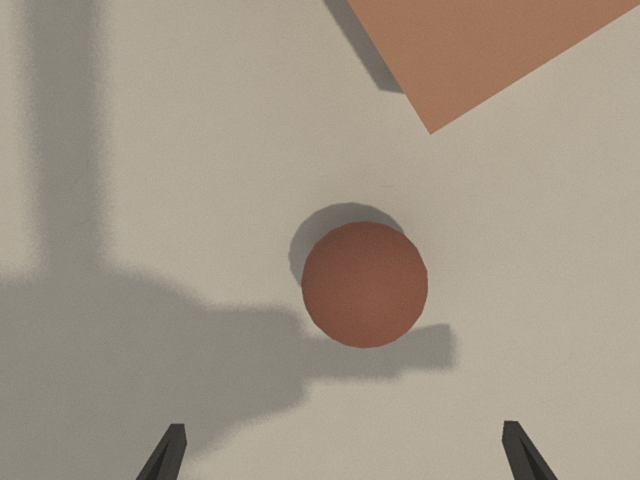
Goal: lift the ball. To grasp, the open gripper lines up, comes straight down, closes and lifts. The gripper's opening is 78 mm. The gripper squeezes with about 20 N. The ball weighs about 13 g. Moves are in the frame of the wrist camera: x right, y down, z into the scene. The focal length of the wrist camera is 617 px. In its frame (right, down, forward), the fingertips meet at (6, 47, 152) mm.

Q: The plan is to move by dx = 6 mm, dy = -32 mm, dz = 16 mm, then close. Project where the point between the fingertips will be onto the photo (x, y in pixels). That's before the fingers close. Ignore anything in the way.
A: (362, 295)

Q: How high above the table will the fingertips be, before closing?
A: 19 mm

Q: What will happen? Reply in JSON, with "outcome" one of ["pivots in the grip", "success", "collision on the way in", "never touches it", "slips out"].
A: {"outcome": "success"}

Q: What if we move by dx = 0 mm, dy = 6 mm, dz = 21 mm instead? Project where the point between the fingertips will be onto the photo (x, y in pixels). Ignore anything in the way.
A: (340, 428)
